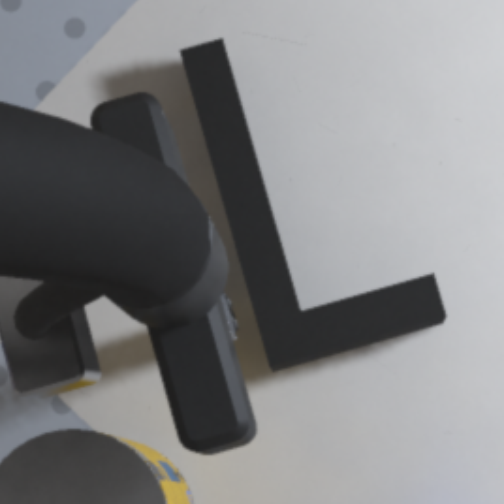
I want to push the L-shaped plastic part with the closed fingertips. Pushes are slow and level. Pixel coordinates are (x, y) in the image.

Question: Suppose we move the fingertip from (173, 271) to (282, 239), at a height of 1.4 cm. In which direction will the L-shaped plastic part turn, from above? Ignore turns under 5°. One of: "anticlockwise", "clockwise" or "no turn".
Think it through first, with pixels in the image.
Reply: In the image, it goes mostly right.
The center of mass is at (284, 239).
The push's line passes through the center of mass.
Pushing right, through the center of mass, slides it with almost no turn.
Answer: no turn
